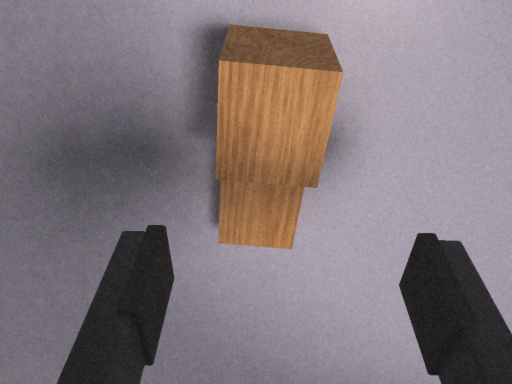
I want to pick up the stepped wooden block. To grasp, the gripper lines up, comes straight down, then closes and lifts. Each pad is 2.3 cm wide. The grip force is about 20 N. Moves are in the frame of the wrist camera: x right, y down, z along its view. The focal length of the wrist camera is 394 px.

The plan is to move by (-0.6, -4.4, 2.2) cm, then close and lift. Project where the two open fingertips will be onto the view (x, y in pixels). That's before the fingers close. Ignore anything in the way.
(166, 133) and (369, 139)

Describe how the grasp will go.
It's held firmly, and lifts cleanly.

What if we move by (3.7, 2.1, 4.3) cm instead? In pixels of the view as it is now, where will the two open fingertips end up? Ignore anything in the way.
(273, 285) and (453, 291)

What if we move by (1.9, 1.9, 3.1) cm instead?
(232, 287) and (424, 293)

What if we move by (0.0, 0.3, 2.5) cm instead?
(184, 250) and (383, 256)

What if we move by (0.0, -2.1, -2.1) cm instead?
(154, 190) and (435, 198)
